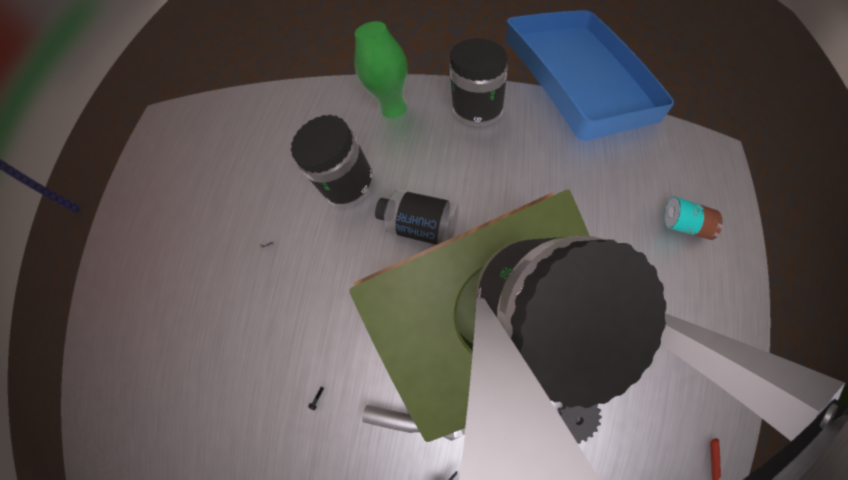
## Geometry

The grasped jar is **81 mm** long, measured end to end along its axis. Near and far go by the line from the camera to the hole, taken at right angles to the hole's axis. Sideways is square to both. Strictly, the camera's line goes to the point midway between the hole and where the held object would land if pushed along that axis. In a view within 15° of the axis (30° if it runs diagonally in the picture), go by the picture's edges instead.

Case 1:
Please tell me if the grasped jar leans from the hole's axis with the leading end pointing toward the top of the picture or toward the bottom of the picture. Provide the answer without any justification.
Up

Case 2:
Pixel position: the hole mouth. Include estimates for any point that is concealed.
[507, 313]

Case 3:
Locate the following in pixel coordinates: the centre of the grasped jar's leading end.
[526, 292]

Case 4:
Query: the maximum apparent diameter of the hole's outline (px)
101 px

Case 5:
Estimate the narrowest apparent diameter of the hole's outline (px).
94 px

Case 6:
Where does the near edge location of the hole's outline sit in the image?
[462, 291]

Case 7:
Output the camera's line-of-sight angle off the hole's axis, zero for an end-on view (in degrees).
18.2 degrees

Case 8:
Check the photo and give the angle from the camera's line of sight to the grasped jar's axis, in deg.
19.4 degrees

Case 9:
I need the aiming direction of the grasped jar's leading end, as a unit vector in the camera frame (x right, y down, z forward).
[0.02, 0.02, 1.00]

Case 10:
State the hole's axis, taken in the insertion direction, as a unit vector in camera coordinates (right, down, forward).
[0.00, 0.05, 1.00]

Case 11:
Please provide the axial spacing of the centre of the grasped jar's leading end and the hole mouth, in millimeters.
28 mm

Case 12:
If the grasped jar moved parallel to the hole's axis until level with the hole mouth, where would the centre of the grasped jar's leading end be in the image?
[512, 287]

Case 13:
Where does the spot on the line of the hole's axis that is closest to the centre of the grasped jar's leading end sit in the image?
[520, 322]

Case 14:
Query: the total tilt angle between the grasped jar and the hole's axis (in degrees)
2.1 degrees
